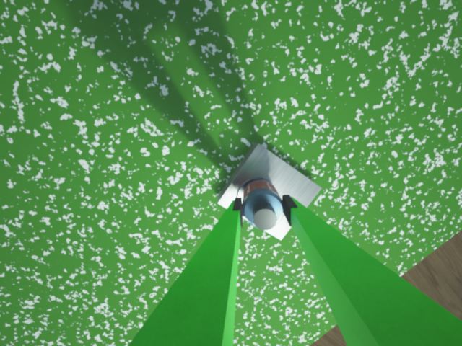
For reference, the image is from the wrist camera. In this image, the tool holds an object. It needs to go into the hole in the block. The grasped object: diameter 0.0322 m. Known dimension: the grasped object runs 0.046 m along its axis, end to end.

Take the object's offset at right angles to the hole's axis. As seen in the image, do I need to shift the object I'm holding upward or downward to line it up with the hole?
downward
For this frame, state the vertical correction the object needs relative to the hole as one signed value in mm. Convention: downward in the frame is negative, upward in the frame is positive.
-3.5 mm
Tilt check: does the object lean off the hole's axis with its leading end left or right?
Right
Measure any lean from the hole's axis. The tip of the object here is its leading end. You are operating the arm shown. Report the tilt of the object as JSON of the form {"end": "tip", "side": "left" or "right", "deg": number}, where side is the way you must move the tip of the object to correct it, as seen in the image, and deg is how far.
{"end": "tip", "side": "left", "deg": 10}
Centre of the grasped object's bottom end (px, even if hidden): (259, 195)
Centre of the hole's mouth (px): (256, 197)
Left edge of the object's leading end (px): (245, 194)
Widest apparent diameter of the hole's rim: 37 px
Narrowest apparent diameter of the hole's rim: 34 px
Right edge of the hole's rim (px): (274, 196)
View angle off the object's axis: 21°
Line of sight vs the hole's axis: 25°
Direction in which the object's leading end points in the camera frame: [0.10, -0.23, 0.97]
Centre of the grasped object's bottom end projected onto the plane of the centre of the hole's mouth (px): (259, 194)
